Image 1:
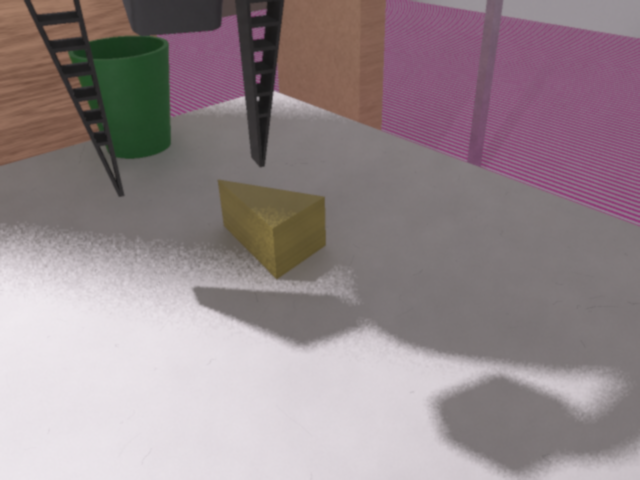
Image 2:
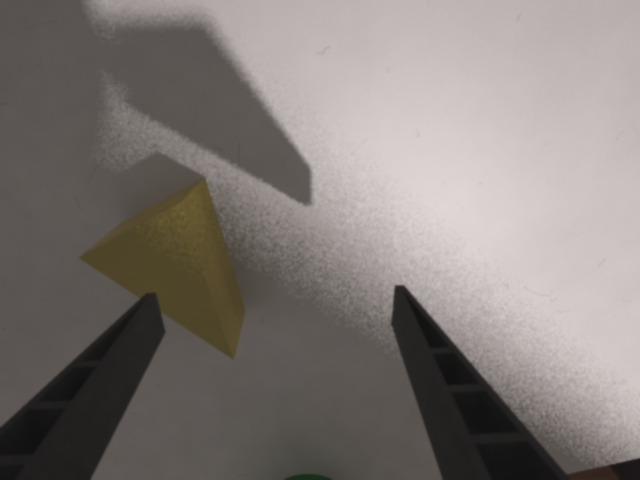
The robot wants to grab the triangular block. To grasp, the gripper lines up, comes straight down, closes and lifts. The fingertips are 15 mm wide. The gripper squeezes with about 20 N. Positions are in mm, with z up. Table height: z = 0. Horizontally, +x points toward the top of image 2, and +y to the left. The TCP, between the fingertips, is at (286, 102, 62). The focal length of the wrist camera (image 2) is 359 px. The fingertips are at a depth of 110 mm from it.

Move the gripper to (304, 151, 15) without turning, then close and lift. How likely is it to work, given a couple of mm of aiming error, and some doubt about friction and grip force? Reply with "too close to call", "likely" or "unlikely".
too close to call

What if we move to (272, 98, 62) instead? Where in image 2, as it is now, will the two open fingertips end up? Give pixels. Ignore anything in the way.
(183, 347) and (402, 339)

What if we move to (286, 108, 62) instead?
(141, 313) and (374, 305)
